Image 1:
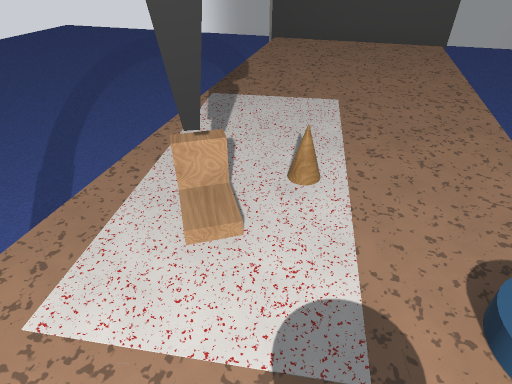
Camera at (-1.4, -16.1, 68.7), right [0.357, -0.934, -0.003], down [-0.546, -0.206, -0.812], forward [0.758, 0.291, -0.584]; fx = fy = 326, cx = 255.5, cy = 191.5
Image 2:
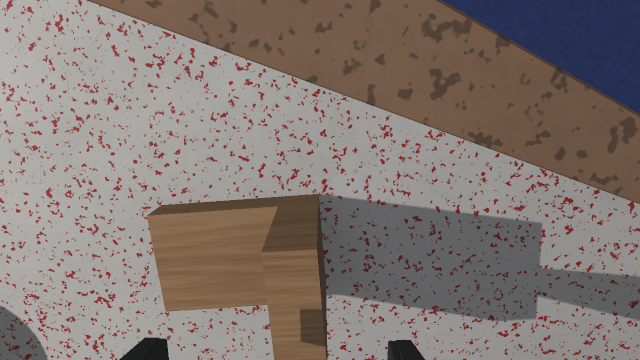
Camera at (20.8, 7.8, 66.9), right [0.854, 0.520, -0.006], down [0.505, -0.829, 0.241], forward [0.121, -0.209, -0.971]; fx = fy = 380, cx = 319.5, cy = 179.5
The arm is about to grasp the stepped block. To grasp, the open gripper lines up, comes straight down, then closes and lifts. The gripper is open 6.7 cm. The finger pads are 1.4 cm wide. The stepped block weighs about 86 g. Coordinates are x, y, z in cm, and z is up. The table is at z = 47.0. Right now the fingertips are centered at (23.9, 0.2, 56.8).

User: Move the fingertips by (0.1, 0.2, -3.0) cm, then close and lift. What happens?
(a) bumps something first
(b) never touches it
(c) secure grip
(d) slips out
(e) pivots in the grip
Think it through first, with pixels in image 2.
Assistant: Open fingertips: (205, 299) and (379, 300)
Their height above the table: 6.8 cm
Way in: clear.
The fingers overlap it by 0.3 cm from their tips.
Width at the pads: 2.1 cm
Once gripped, the pads press on it head-on.
Weight: about 86 g
Center of mass: (264, 263), 1.9 cm horizontally from the middle of where it's gripped
The pads can hold that.
Answer: c

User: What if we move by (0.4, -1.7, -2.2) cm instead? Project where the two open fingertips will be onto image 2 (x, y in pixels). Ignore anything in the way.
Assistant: (181, 354) and (360, 355)

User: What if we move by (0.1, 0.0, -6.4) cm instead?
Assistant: (225, 264) and (366, 265)
